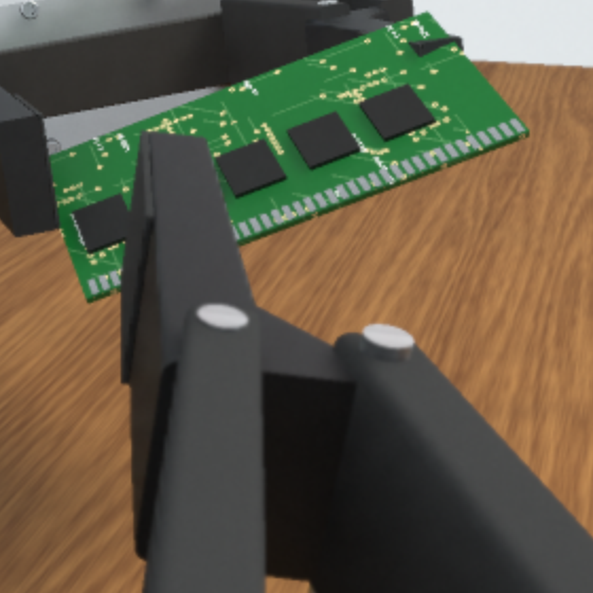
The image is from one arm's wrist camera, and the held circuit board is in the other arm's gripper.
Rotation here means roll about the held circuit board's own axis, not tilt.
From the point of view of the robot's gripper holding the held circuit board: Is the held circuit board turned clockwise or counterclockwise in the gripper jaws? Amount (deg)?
13 deg clockwise
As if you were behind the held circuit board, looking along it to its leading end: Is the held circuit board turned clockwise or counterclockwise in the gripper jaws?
clockwise
